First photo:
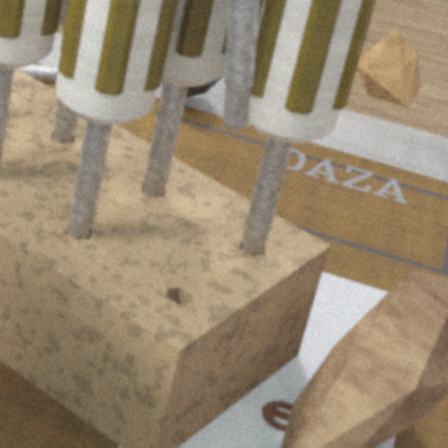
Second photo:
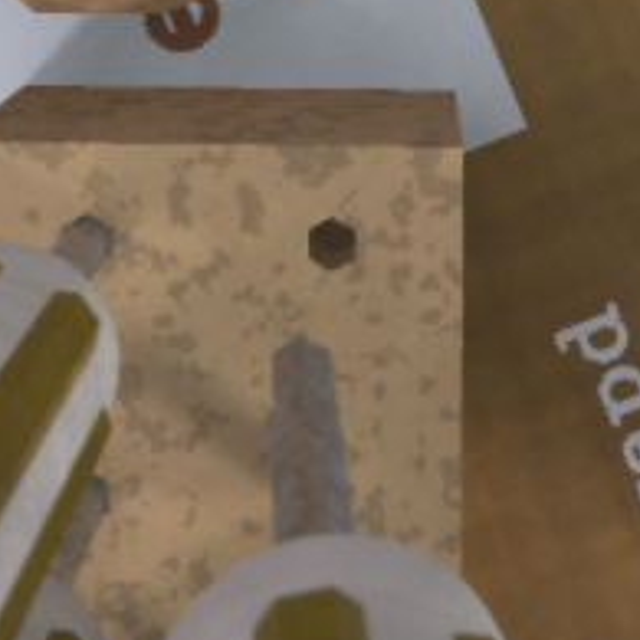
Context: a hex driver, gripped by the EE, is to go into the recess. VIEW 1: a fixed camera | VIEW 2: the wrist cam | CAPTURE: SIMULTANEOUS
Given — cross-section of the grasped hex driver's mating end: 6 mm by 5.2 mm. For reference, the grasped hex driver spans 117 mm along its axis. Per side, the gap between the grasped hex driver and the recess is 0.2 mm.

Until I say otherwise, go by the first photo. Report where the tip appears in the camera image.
(235, 123)
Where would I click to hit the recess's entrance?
(179, 295)
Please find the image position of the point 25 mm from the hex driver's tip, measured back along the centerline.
(243, 19)
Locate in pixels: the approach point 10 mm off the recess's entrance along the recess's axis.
(188, 259)
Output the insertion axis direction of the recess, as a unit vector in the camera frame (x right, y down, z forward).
[-0.13, 0.86, 0.49]
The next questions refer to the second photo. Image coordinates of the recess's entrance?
(331, 245)
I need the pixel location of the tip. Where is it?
(300, 365)
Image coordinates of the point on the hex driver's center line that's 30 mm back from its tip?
(318, 565)
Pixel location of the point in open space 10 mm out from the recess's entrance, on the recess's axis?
(326, 271)
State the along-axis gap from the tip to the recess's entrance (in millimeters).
47.6 mm
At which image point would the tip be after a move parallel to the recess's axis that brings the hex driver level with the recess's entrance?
(330, 216)
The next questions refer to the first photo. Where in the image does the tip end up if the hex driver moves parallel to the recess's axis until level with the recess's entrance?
(192, 302)
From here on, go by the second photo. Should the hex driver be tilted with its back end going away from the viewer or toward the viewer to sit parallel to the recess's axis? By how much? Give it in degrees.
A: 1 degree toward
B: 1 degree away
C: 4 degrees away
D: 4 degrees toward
D
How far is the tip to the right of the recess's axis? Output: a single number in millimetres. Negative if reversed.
-0.8
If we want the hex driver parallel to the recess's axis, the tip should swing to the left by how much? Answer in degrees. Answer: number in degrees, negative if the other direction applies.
-7
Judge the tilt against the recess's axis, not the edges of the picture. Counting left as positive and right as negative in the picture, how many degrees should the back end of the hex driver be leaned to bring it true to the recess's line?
7°
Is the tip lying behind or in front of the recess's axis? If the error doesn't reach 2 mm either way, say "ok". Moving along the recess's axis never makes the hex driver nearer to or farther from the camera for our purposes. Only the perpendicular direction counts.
in front
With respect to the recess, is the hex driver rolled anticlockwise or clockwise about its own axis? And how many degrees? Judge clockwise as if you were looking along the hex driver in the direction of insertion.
anticlockwise, 2 degrees
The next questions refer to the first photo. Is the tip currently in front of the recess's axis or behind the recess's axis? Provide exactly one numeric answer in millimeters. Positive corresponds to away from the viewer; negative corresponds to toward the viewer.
-1.5
